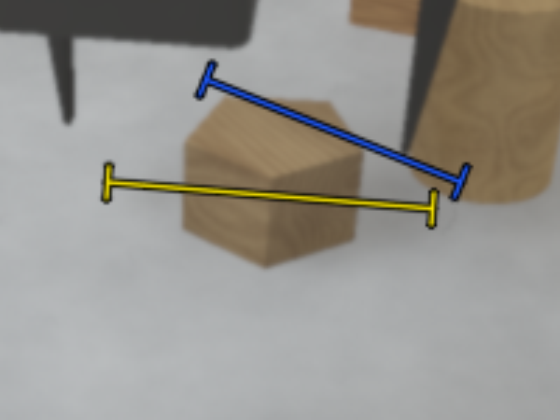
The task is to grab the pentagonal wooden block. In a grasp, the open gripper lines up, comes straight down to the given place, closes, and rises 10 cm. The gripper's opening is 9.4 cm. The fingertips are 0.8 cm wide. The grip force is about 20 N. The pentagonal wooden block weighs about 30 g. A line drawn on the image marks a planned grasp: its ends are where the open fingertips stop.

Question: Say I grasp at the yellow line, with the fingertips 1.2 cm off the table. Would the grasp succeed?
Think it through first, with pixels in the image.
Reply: Open fingertips: [107, 182] and [432, 208]
Way in: clear.
The fingers overlap it by 1.8 cm from their tips.
Width at the pads: 5.0 cm
Once gripped, the pads press on it head-on.
Weight: about 30 g
Center of mass: [271, 177], 0.6 cm horizontally from the middle of where it's gripped
The pads can hold that.
Answer: Yes.
